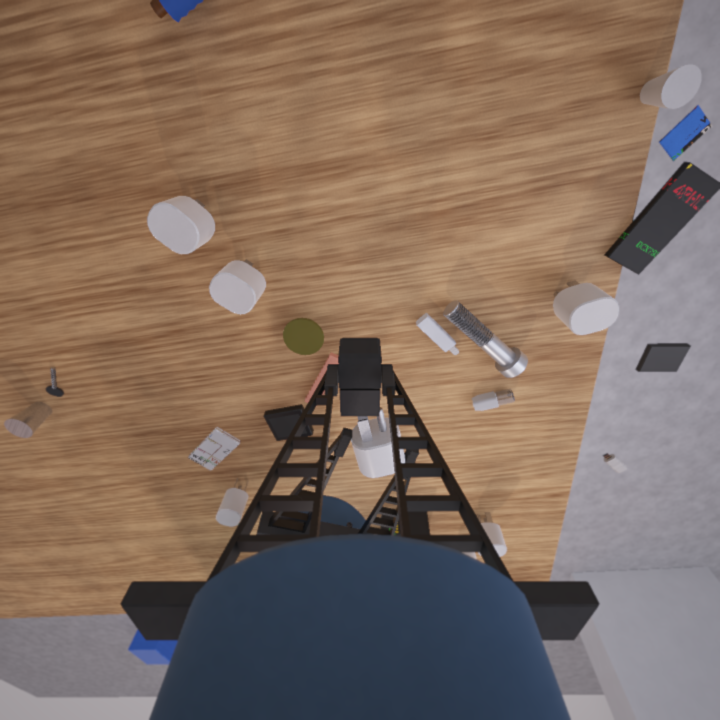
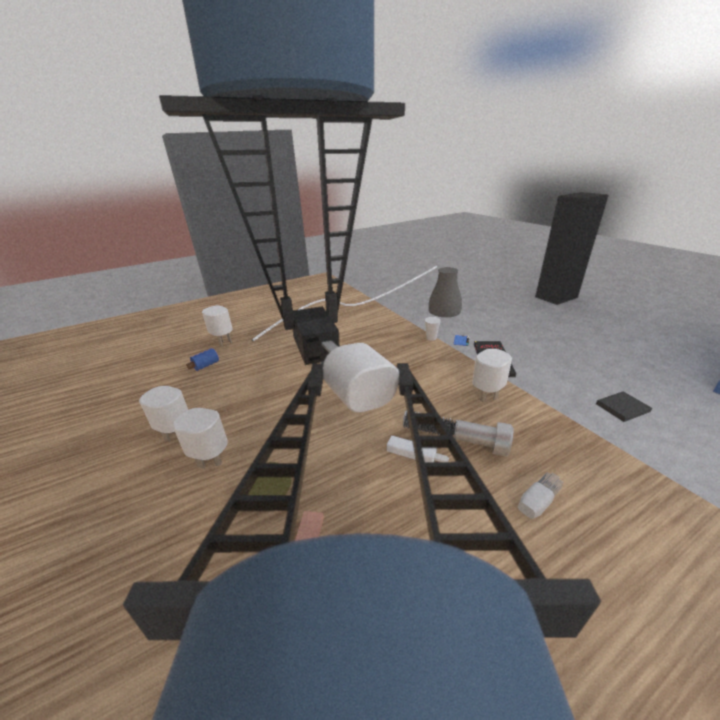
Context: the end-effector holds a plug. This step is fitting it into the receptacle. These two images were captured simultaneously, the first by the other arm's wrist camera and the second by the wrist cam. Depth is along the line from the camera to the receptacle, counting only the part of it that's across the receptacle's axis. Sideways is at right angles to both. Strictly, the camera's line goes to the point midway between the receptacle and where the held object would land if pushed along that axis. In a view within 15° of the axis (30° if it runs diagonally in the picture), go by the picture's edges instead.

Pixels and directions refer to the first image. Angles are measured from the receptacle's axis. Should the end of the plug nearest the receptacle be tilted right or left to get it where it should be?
right
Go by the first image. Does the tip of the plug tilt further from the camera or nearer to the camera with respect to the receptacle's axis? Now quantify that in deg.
0°
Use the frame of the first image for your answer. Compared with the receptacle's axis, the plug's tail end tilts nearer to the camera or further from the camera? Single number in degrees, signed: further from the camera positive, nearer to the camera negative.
0
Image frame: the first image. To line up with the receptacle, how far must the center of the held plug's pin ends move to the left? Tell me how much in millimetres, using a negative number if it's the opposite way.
+5.6
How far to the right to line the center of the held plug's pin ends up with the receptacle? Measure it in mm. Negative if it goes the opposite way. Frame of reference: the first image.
-5.6
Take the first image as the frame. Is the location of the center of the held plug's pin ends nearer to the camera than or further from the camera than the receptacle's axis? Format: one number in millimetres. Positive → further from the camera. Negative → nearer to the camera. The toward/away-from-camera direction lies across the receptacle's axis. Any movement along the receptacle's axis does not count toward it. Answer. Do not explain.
+0.6
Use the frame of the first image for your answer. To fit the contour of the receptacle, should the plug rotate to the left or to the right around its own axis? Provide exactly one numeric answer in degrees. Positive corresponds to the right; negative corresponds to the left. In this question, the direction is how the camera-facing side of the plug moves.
-7
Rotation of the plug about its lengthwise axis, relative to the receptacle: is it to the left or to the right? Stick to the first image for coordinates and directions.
right
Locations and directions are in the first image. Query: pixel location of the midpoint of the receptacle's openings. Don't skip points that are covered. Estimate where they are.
[359, 405]
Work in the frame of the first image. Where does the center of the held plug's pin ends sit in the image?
[369, 411]
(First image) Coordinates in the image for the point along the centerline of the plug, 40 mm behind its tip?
[380, 455]
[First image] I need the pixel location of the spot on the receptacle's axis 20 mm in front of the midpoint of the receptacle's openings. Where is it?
[359, 429]
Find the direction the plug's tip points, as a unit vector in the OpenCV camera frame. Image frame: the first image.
[-0.20, -0.82, -0.54]
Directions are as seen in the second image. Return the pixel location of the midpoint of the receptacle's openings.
[321, 347]
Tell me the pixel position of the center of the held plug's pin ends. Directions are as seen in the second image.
[333, 351]
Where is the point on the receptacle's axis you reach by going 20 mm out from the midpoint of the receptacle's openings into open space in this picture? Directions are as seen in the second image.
[330, 364]
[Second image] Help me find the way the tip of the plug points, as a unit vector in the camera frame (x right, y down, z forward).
[-0.51, -0.44, 0.74]
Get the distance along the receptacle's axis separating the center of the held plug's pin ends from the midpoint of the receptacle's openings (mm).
5.2 mm
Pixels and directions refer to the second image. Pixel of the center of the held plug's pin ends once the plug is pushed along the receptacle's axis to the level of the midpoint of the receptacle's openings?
[331, 347]
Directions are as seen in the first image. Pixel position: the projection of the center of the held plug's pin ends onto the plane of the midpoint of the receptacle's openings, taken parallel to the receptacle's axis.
[369, 404]
